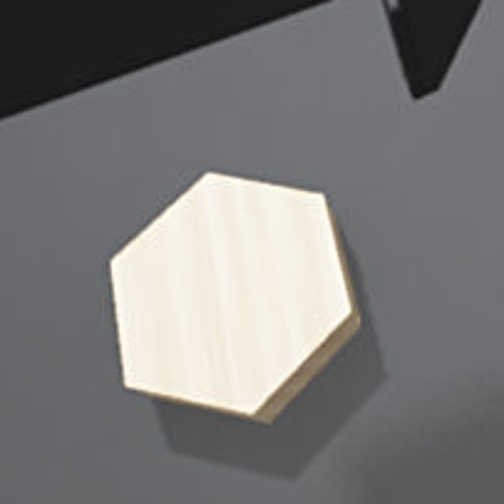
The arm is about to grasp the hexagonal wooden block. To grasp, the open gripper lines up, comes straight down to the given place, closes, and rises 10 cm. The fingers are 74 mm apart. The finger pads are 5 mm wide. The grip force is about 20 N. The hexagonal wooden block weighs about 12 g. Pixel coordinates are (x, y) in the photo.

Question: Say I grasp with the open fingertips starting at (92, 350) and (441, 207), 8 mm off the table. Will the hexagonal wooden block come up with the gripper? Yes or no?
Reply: Yes
